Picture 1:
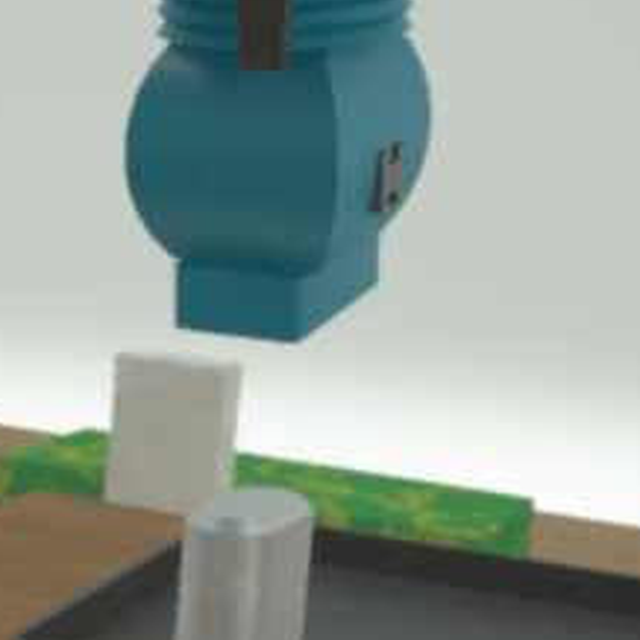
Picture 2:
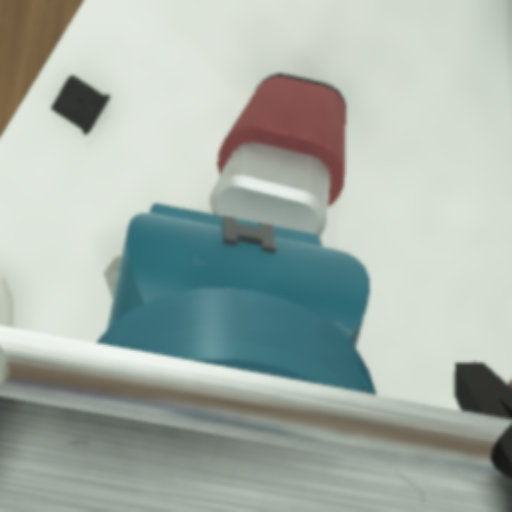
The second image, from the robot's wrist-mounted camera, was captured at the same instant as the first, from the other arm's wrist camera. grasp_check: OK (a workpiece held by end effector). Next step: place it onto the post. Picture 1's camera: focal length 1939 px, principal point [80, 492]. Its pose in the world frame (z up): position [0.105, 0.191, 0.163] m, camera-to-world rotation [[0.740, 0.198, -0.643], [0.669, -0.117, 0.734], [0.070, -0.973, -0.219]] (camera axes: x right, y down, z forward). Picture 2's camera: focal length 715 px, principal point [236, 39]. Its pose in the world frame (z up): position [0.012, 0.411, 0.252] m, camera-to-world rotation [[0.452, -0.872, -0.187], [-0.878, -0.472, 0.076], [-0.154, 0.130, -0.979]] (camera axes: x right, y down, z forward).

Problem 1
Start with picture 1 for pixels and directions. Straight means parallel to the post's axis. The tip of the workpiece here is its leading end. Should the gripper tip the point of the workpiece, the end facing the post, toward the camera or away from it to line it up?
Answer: Toward the camera

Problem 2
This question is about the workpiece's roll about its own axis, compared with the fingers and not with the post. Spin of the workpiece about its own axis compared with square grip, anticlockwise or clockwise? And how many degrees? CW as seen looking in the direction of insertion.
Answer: Clockwise, 14°

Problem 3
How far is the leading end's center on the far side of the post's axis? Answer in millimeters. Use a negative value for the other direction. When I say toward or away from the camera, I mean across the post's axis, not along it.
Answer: 4.0

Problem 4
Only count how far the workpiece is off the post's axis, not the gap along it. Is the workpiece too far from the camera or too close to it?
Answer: Too far from the camera, by 4.0 mm.

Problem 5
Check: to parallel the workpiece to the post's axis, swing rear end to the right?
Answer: Yes

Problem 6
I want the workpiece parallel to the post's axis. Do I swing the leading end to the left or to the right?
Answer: Left

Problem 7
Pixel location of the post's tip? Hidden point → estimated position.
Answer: [252, 502]

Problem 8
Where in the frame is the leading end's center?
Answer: [279, 306]

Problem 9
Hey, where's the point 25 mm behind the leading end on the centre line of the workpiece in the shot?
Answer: [283, 119]

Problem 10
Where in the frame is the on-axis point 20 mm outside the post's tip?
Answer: [265, 355]

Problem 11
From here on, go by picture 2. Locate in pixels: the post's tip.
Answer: [266, 213]

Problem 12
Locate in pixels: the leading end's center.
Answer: [226, 263]

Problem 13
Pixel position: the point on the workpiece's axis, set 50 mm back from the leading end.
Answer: [230, 483]

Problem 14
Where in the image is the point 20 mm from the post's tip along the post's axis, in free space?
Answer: [254, 253]

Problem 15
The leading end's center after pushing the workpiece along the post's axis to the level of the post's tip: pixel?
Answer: [247, 209]

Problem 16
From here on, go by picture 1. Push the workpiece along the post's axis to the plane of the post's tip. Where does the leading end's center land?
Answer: [261, 496]
